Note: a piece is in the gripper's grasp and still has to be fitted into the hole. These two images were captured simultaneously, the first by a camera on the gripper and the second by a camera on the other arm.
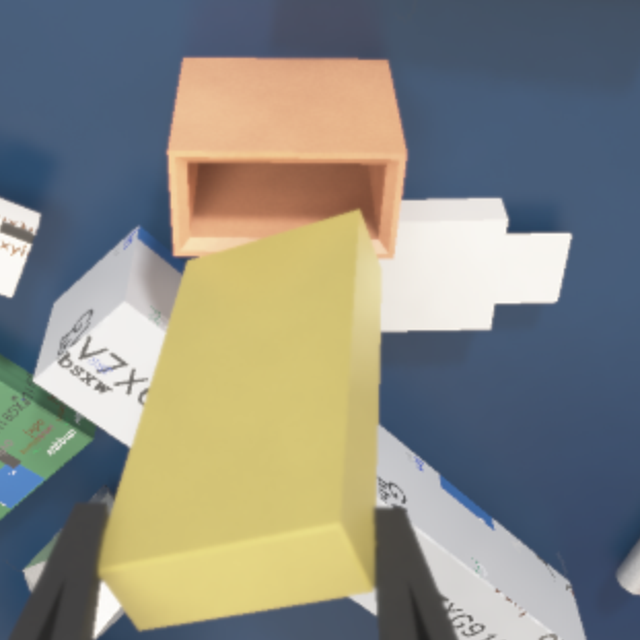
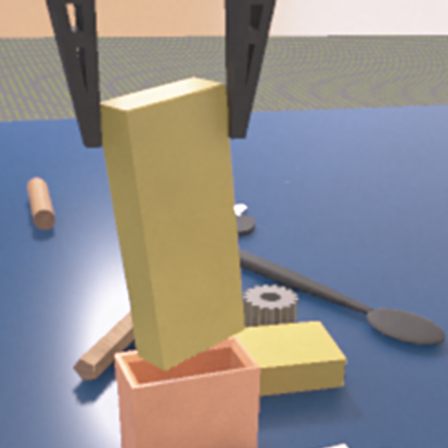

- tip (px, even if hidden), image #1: (284, 263)
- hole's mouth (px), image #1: (285, 207)
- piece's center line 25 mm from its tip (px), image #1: (271, 342)
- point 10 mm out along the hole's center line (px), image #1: (285, 235)
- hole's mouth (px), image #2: (187, 360)
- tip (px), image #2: (192, 344)
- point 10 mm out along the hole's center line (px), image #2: (187, 334)
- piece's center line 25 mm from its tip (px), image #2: (184, 273)
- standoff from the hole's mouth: 10 mm
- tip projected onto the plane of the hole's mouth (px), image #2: (192, 370)
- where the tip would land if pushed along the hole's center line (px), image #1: (283, 235)
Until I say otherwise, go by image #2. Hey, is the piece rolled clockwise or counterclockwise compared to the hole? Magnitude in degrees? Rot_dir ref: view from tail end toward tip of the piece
22.6° counterclockwise
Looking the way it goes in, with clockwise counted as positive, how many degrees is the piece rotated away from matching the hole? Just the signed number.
-22.6
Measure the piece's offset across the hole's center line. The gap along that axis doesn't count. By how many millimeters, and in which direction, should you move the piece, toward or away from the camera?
6 mm away from the camera
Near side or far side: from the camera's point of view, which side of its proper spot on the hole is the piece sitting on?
Near side
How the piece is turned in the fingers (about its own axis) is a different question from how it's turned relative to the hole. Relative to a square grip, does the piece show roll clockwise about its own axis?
no
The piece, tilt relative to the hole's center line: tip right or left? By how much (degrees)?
5.8° right
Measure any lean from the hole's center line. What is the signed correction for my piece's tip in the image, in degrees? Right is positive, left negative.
-5.8°
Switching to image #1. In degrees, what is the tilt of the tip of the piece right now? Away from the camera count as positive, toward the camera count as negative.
+1.9°
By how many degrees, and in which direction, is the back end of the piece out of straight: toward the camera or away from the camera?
1.9°, toward the camera
